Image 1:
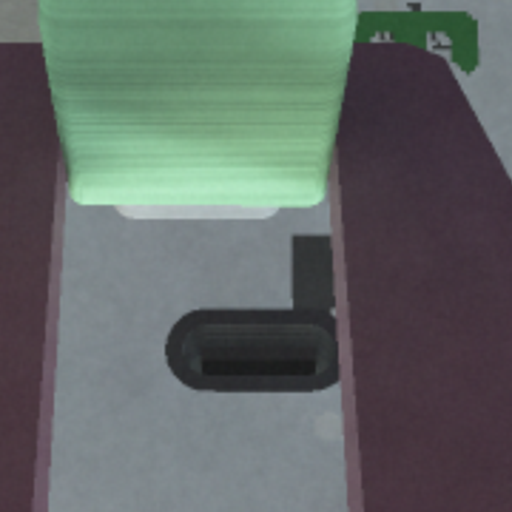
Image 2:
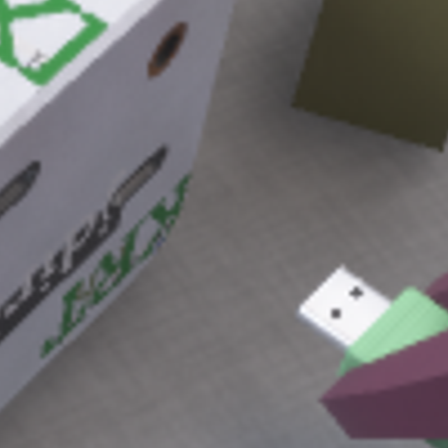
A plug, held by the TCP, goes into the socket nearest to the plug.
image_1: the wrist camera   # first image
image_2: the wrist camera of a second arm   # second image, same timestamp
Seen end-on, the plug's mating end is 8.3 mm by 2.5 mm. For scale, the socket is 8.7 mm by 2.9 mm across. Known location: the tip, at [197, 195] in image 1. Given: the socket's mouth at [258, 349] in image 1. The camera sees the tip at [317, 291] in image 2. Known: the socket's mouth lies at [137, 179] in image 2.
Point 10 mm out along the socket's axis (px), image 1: [256, 306]
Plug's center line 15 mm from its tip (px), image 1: [197, 90]
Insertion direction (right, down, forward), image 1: [0.08, 0.38, 0.92]
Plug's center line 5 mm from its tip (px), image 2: [356, 319]
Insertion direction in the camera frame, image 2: [-0.74, -0.55, 0.39]
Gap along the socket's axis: 21.9 mm
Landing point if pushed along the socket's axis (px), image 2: [149, 179]
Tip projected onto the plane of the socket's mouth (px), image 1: [210, 306]

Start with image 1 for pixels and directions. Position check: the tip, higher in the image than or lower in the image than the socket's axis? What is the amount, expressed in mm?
2.6 mm higher

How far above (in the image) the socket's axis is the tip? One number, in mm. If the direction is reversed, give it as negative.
+2.6

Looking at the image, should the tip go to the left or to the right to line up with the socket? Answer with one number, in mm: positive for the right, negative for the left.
+2.7

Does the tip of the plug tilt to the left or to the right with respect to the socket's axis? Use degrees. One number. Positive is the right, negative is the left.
-2

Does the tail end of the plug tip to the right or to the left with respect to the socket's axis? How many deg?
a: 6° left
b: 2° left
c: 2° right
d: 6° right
c

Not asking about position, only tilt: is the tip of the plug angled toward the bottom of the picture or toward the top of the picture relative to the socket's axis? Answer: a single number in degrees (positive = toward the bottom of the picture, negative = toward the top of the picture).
0

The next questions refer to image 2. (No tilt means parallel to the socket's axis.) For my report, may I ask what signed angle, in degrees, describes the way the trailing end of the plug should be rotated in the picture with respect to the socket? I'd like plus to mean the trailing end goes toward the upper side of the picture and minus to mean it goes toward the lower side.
+2°
